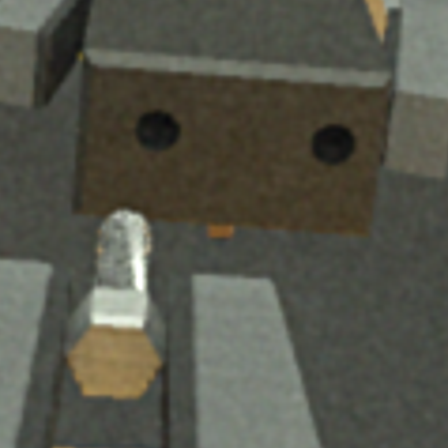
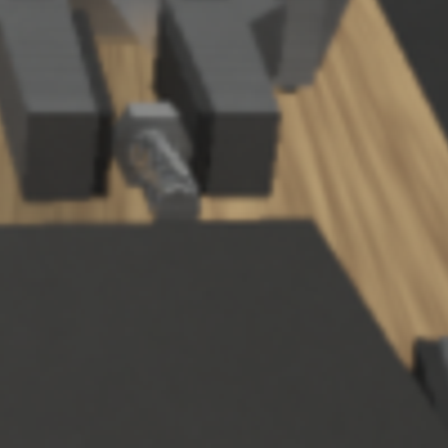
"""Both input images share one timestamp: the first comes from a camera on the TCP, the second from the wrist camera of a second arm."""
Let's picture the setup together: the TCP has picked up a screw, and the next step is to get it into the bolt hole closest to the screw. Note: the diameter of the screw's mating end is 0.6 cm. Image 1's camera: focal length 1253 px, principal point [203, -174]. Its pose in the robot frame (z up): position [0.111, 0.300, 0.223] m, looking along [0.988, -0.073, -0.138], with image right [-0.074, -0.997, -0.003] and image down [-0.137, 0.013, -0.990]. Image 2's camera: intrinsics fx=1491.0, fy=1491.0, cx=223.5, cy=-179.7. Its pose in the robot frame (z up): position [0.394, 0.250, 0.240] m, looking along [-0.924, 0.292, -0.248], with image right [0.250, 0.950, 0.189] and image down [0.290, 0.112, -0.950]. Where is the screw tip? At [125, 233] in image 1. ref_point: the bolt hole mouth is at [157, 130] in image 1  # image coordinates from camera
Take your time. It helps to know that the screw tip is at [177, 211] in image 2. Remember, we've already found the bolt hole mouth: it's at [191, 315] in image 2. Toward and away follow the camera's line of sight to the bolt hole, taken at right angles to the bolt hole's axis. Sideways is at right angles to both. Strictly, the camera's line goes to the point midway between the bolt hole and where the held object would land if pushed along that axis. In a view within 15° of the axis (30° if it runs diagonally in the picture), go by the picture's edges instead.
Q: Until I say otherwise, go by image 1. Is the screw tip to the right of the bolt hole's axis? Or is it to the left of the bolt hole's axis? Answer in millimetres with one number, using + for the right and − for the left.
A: -3.2
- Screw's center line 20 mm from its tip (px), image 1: [115, 344]
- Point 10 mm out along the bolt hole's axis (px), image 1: [155, 168]
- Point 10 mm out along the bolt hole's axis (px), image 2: [172, 267]
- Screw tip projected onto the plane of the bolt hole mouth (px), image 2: [222, 318]
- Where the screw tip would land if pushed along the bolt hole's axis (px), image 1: [134, 131]
